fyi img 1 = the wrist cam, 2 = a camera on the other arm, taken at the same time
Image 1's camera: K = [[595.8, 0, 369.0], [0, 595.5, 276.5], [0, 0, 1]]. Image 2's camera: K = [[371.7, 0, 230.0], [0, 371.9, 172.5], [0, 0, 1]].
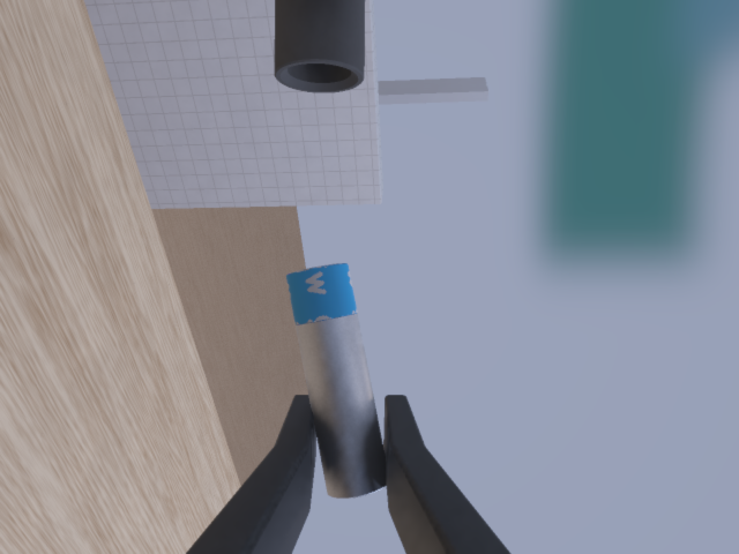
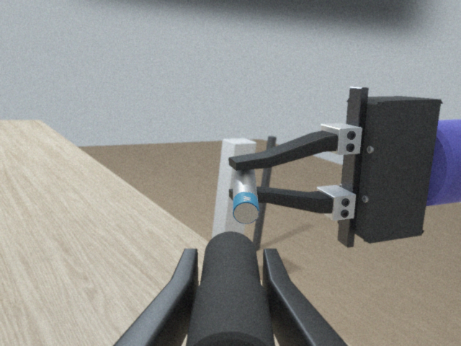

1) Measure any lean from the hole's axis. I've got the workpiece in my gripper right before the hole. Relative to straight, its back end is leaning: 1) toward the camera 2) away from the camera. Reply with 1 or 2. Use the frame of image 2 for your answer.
1
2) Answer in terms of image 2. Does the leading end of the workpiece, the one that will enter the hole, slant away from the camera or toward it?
away
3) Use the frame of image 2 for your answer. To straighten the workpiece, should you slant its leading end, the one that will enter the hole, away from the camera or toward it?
toward
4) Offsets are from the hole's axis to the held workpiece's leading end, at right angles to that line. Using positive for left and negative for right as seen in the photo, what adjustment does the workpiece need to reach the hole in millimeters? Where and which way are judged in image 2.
+8 mm
